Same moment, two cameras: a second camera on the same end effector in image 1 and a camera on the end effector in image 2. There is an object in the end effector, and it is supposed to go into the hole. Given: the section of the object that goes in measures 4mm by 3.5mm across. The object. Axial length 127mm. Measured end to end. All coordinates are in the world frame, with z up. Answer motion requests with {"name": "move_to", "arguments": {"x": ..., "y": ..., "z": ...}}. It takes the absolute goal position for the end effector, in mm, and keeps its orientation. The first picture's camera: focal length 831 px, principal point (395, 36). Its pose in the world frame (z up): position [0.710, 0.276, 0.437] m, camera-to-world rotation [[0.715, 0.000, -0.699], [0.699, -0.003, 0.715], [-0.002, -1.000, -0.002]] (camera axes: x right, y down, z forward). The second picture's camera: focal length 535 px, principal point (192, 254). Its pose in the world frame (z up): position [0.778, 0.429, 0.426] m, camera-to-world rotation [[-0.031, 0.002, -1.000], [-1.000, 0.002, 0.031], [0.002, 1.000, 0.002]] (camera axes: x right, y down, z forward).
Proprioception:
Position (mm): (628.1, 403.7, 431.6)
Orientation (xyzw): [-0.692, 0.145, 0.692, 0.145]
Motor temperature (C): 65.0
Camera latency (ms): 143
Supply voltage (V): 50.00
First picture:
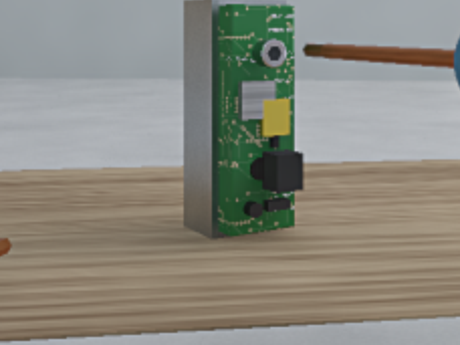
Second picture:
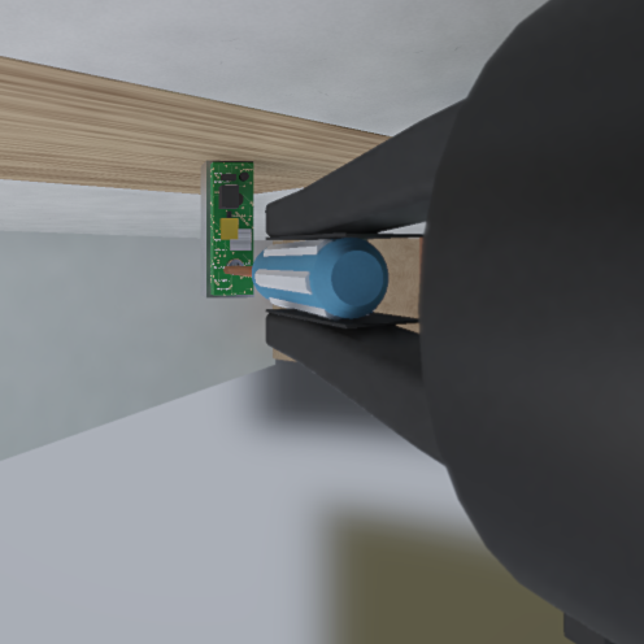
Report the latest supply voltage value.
50.00 V

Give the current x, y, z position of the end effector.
(628.1, 403.7, 431.6)
